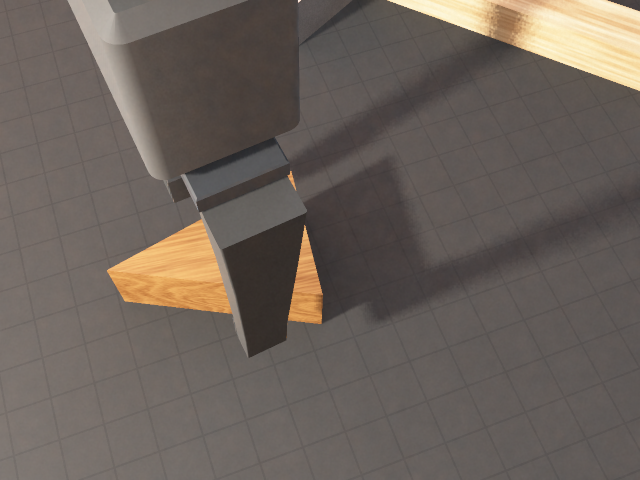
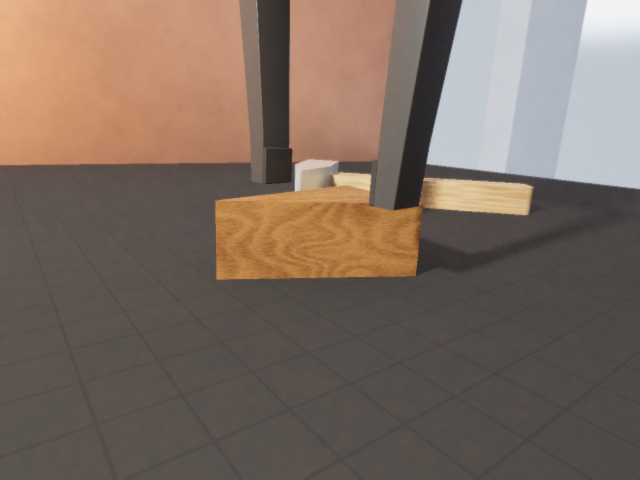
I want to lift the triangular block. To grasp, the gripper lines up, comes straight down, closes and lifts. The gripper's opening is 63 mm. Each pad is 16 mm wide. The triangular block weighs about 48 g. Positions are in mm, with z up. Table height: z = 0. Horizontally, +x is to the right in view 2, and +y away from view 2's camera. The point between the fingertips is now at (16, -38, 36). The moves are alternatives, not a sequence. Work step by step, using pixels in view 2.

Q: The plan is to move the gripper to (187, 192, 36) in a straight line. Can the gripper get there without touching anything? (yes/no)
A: Path of the gripper's tip: (324, 192) to (498, 165)
Height above the table: 36 mm to 36 mm
Nothing is in the way.
Answer: yes

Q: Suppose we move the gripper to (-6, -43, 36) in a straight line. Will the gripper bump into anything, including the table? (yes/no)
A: Path of the gripper's tip: (324, 192) to (272, 191)
Height above the table: 36 mm to 36 mm
Nothing is in the way.
Answer: no

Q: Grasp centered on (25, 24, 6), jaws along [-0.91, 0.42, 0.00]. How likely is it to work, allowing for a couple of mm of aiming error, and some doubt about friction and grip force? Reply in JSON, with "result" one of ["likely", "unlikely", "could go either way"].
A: Open fingertips: (288, 219) and (386, 234)
Their height above the table: 6 mm
Way in: clear.
Between the pads: nothing. They close 2 mm to the side of it.
Answer: {"result": "unlikely"}
